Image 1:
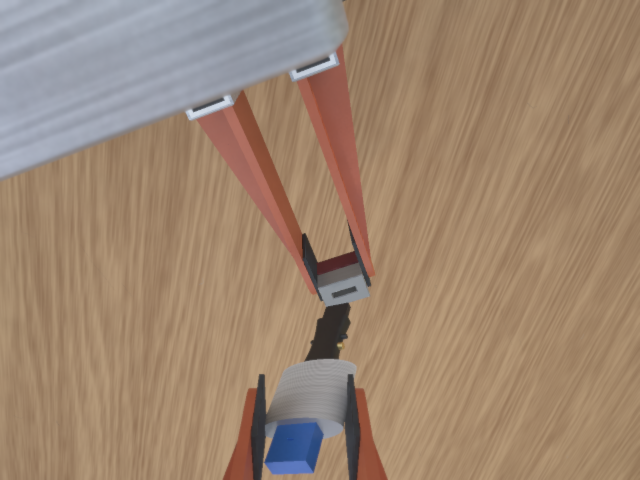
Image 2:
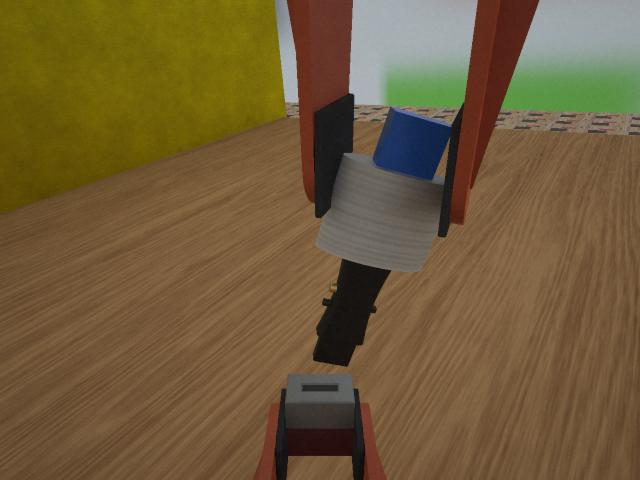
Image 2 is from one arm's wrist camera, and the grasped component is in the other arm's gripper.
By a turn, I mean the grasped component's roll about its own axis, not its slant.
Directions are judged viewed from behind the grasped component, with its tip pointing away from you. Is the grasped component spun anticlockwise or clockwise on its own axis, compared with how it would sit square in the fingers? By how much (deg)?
anticlockwise, 26°
